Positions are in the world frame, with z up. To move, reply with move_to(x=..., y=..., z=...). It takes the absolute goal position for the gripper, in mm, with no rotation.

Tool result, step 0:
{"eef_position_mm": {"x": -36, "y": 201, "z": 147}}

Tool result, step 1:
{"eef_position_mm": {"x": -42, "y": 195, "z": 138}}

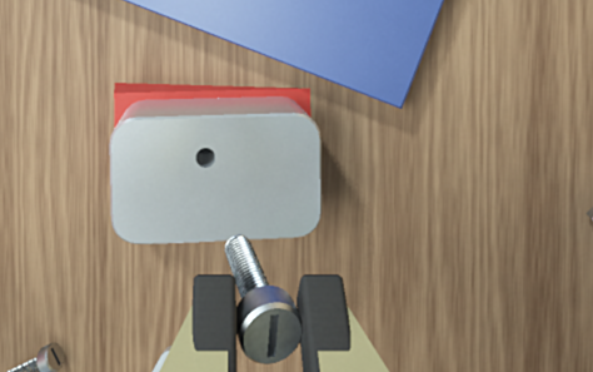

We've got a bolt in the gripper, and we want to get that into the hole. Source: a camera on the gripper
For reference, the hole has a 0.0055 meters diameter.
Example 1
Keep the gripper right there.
move_to(x=-42, y=195, z=138)

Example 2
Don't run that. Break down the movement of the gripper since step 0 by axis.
{"x": -6, "y": -6, "z": -9}
